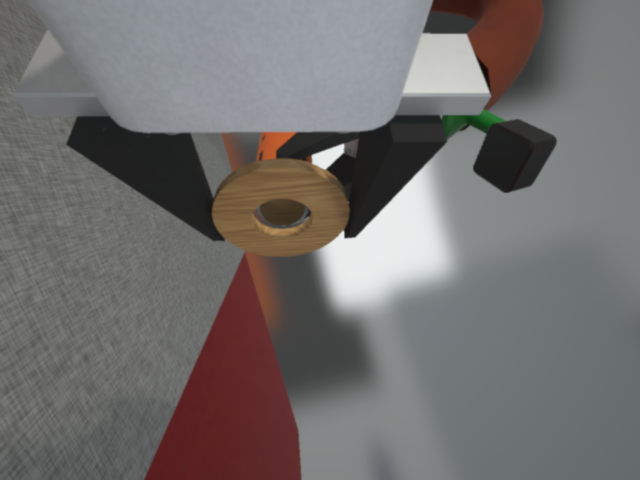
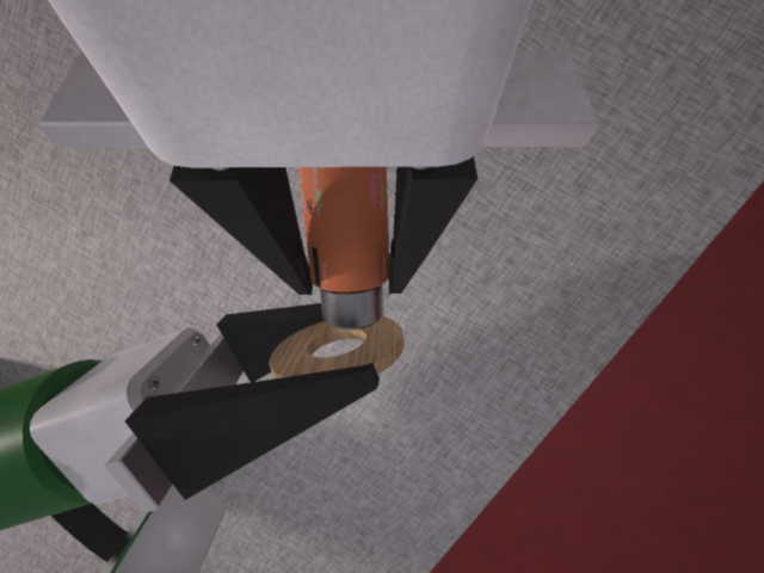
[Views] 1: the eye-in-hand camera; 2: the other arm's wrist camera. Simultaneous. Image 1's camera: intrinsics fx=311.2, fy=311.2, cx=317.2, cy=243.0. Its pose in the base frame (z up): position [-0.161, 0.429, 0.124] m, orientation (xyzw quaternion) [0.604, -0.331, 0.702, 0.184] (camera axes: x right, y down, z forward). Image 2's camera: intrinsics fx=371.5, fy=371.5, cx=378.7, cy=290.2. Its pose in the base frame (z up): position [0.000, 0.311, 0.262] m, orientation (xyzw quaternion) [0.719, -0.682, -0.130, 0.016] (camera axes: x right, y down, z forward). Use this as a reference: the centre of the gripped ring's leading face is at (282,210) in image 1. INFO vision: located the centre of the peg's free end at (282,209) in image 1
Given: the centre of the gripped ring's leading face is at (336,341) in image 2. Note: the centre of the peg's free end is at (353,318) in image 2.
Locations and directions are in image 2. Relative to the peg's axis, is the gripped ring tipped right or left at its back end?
Right
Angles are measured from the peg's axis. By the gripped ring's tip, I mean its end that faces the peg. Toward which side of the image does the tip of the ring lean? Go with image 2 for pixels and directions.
Left
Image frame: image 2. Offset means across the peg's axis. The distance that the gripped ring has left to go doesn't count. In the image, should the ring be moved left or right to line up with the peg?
Right
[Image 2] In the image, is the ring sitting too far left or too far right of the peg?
Left
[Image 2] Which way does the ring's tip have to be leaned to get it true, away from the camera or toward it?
Toward
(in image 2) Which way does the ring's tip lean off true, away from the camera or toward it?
Away
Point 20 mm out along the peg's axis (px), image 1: (281,240)
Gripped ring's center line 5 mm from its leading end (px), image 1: (282,219)
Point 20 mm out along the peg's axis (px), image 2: (356,361)
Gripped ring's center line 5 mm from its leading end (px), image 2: (339,352)
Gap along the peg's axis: 10.1 mm
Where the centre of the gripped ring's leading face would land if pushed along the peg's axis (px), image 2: (334,319)
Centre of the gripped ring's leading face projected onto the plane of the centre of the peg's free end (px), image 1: (283,195)
